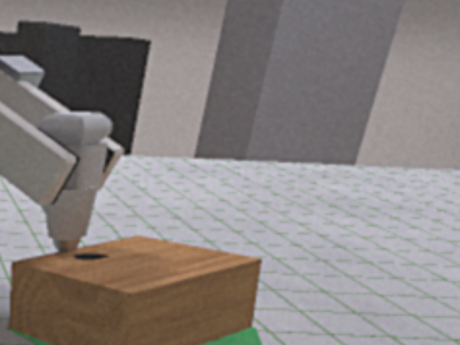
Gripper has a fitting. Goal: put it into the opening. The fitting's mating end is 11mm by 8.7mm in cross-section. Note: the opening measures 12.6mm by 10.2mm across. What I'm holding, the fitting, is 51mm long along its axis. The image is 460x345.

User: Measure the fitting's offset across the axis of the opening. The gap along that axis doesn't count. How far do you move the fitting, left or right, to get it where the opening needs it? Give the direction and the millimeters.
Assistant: 9.1 mm right
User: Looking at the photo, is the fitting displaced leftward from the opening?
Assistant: Yes
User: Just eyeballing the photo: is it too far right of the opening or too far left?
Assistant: It's too far left.
